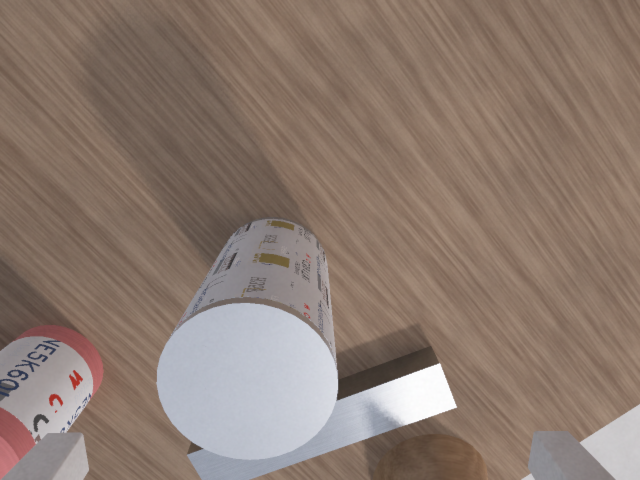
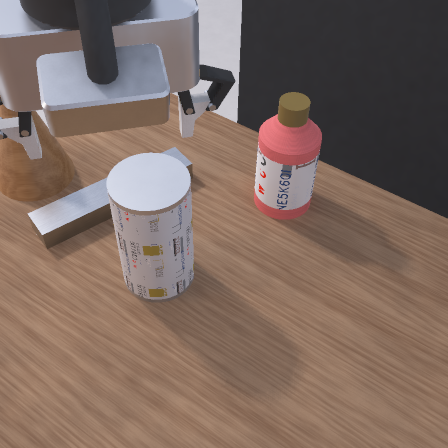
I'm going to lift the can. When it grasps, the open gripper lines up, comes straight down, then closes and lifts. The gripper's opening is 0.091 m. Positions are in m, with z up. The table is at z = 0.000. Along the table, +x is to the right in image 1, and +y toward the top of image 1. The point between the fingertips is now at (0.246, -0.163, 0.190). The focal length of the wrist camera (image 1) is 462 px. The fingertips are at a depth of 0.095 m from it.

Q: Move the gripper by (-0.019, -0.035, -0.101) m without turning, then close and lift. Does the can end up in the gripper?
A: Yes
